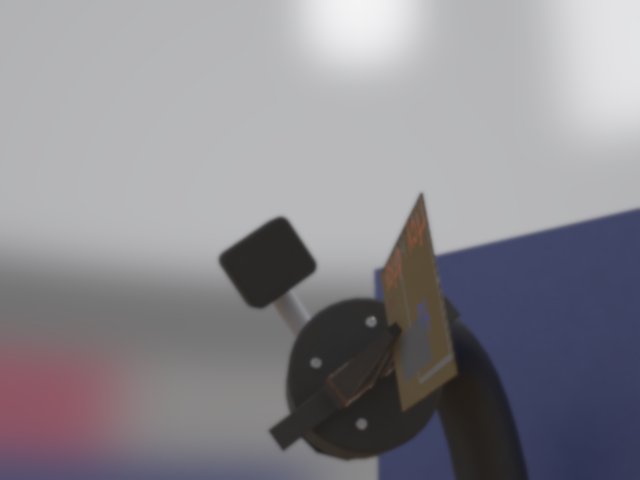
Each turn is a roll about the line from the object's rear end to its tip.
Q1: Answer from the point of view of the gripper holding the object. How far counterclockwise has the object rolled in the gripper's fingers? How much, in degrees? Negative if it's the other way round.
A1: 29

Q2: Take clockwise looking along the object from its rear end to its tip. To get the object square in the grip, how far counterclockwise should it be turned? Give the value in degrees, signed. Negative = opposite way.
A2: -29

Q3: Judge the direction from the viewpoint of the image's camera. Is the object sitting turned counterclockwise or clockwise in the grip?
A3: Clockwise
